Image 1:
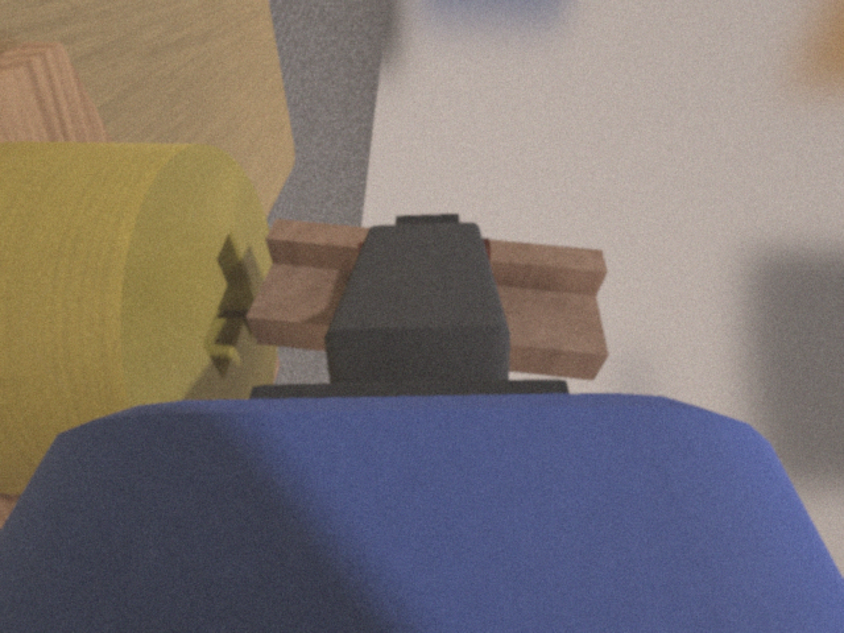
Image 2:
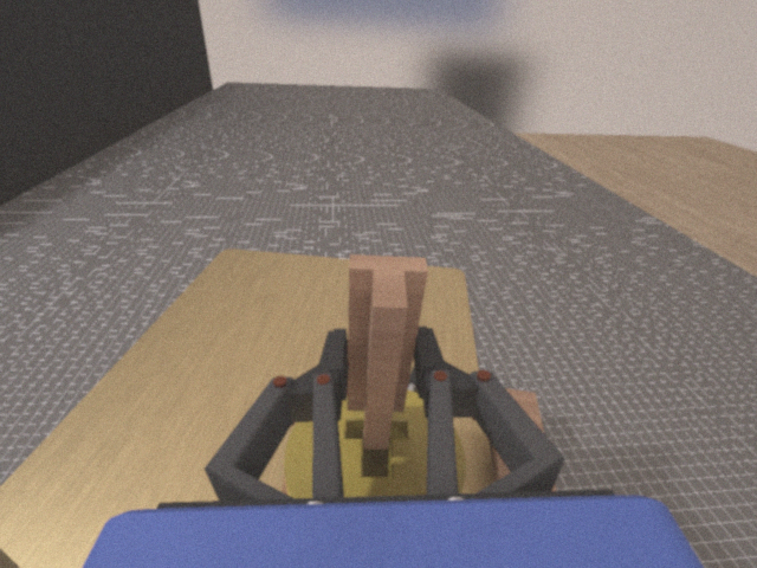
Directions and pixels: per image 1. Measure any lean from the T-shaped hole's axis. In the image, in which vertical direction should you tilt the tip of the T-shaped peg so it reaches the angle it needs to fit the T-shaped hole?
Down
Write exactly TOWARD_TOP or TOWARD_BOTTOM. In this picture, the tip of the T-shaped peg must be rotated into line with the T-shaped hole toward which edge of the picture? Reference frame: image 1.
TOWARD_BOTTOM
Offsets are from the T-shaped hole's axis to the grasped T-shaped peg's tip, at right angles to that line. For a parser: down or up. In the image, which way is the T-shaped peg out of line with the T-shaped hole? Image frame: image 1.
up
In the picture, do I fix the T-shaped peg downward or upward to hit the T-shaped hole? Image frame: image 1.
Fix it downward in the picture.
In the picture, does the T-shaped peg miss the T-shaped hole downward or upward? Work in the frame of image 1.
It misses upward in the picture.
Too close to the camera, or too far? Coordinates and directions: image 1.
Too far.
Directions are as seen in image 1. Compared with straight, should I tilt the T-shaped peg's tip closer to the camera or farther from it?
Closer to the camera.
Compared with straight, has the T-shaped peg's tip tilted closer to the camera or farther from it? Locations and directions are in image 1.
Farther from the camera.
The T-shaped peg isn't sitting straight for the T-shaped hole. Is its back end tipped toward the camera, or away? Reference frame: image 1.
Toward
